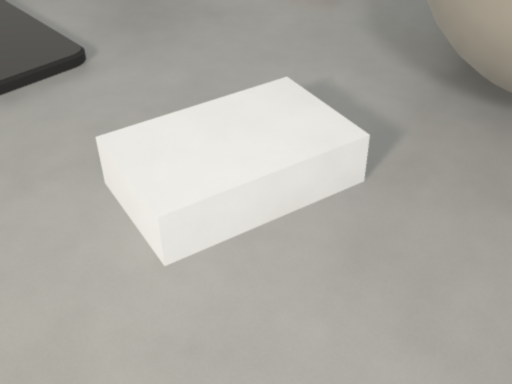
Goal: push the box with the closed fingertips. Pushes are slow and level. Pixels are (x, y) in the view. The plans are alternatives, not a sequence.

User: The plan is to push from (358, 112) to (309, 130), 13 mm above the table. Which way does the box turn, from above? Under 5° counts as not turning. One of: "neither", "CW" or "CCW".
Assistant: neither

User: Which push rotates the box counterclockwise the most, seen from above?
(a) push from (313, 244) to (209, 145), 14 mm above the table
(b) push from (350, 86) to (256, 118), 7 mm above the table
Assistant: (b)
